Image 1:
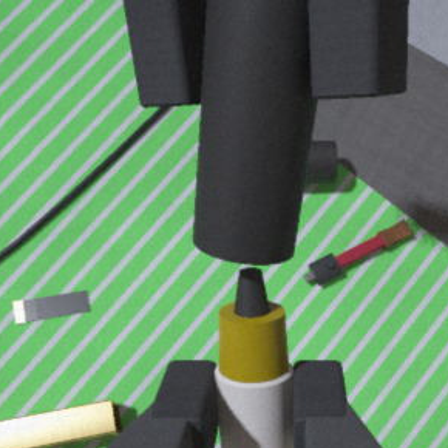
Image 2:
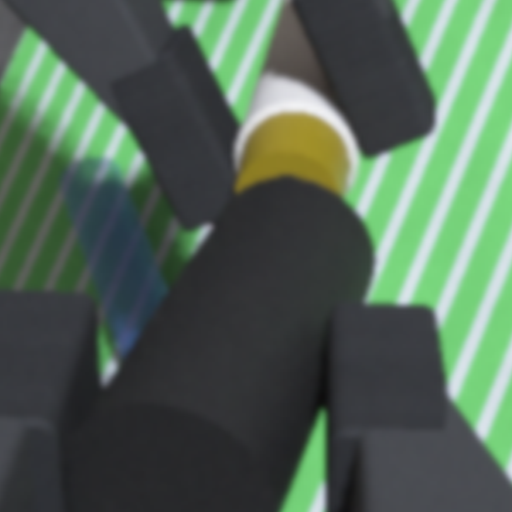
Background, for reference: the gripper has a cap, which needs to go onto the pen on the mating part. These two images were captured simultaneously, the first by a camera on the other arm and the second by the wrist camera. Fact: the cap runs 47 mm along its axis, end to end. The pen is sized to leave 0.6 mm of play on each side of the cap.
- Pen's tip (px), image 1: [250, 270]
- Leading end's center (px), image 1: [243, 247]
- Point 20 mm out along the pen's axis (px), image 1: [246, 159]
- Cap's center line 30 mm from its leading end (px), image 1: [263, 71]
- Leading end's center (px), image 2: [294, 253]
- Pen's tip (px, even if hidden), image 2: [281, 230]
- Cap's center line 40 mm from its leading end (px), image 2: [191, 451]
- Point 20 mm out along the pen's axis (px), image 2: [265, 311]
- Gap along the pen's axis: 0.0040 m
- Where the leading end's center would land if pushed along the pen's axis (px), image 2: [297, 238]
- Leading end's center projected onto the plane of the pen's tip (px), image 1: [244, 267]
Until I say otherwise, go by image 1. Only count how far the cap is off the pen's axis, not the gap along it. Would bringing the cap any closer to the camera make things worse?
No
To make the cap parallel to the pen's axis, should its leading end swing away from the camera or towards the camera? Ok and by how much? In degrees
Towards, 3.4°
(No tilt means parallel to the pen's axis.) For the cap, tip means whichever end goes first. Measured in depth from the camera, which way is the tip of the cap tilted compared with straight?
Away from the camera
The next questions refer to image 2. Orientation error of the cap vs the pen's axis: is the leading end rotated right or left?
Right
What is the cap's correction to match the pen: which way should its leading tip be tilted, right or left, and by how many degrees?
Left, 8.6 degrees
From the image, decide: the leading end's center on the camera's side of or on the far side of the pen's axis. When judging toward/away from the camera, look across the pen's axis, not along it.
Far side
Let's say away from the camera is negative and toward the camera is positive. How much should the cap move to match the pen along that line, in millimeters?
+0.7 mm
